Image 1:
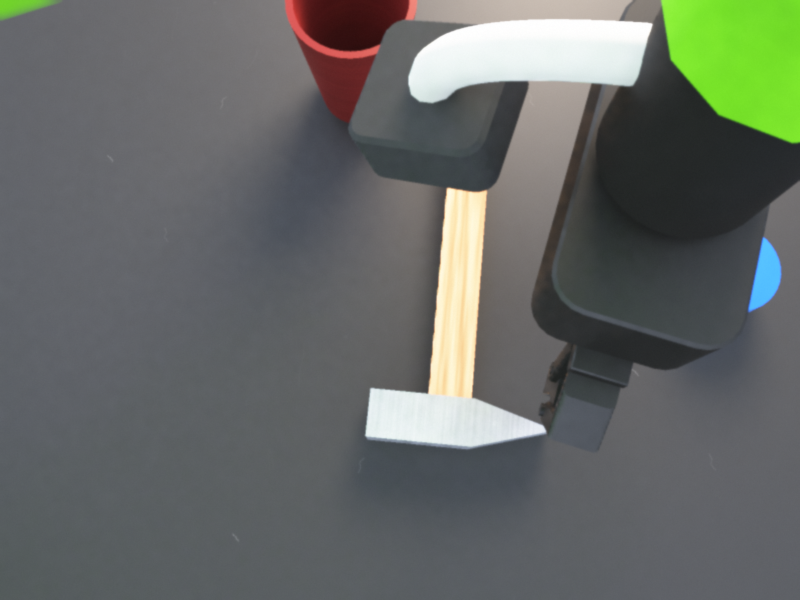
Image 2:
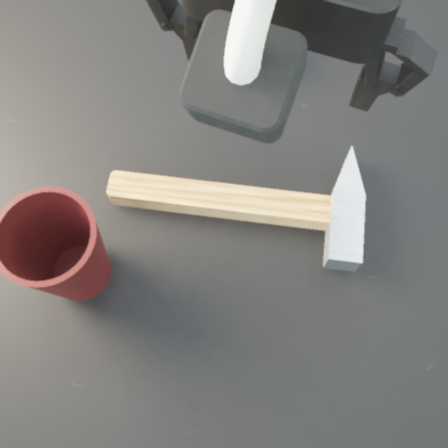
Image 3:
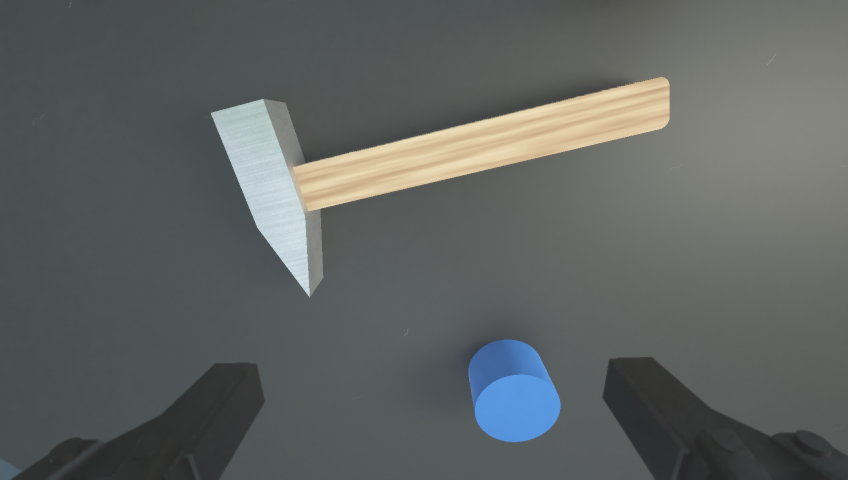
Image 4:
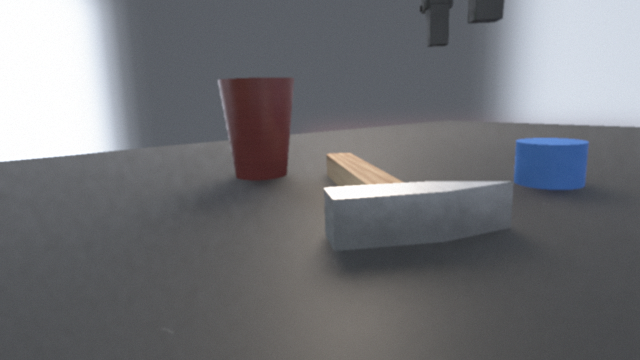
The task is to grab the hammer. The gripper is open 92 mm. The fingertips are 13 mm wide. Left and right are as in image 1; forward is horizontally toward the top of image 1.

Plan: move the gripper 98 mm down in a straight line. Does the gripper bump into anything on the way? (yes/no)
yes
